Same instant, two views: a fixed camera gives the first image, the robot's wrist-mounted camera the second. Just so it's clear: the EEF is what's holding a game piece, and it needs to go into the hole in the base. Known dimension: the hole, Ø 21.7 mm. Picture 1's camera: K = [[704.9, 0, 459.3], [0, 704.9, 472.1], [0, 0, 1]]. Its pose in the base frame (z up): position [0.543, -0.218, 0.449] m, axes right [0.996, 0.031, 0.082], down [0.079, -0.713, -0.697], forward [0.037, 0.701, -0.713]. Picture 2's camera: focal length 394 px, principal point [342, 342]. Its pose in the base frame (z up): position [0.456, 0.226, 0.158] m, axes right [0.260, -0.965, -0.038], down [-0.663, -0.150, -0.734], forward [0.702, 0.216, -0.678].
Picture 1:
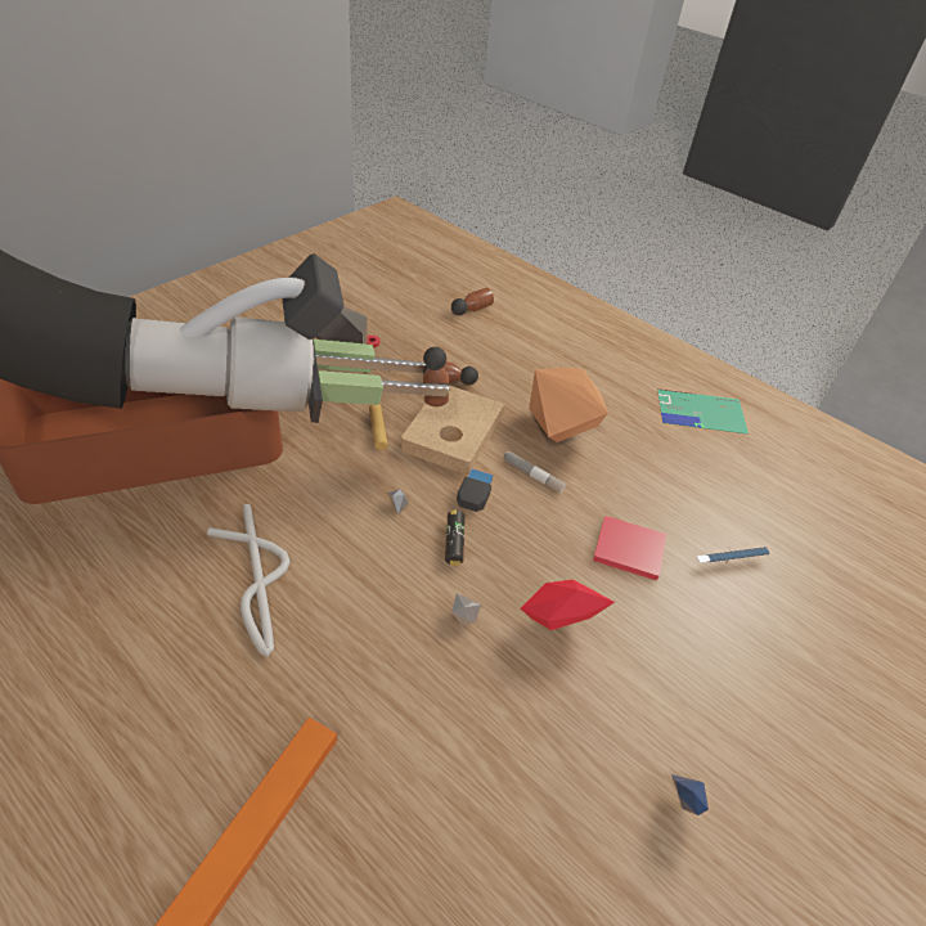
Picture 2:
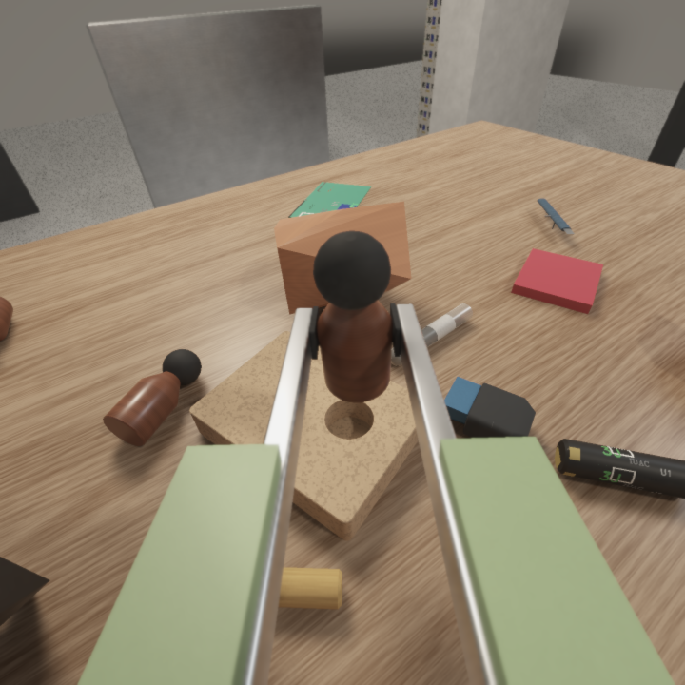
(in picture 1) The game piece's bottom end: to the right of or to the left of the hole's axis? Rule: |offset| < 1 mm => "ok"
left
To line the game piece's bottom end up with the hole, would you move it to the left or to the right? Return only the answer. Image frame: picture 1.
right
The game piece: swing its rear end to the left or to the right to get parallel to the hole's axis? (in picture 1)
right
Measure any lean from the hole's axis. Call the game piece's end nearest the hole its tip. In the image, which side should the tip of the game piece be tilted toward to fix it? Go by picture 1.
Left
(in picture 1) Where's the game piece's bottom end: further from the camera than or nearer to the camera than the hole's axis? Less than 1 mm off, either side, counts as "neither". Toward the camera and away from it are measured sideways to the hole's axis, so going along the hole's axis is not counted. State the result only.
nearer
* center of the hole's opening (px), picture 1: [450, 433]
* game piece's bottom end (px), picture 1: [436, 399]
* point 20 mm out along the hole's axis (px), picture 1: [452, 417]
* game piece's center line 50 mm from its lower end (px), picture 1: [434, 351]
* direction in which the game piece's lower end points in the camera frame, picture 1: [0.00, 0.70, 0.71]
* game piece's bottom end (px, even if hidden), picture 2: [357, 376]
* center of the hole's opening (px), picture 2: [349, 418]
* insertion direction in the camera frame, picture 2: [0.04, 0.73, 0.68]
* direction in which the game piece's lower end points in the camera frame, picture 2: [0.06, 0.67, 0.74]
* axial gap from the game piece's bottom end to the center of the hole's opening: 4.56 cm
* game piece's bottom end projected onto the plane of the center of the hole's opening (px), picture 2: [358, 452]
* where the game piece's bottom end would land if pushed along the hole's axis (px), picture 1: [433, 438]
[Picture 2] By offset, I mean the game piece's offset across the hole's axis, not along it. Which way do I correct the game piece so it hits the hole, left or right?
left
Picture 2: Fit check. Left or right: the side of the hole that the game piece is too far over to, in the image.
Right
